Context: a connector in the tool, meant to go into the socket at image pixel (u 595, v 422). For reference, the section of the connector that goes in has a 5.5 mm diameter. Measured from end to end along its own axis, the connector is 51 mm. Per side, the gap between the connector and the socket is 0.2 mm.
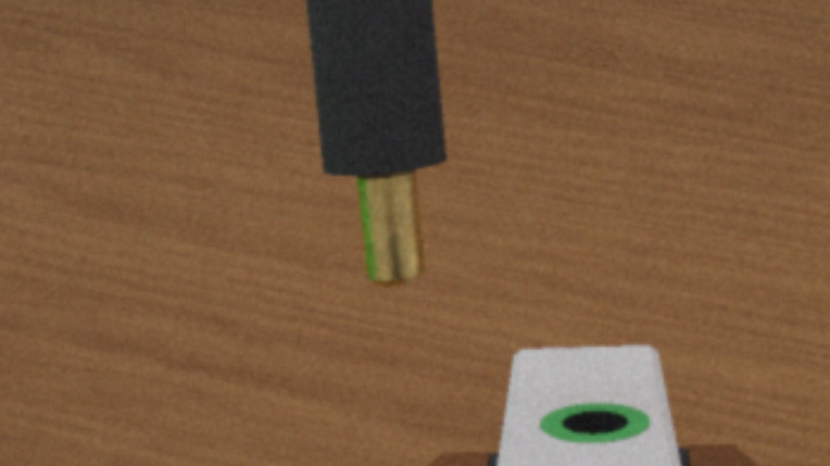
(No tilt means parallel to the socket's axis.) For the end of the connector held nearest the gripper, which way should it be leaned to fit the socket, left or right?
right
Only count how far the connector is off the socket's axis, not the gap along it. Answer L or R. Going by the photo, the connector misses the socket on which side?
L
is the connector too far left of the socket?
yes
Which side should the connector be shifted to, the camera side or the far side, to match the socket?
The camera side, 9 mm.
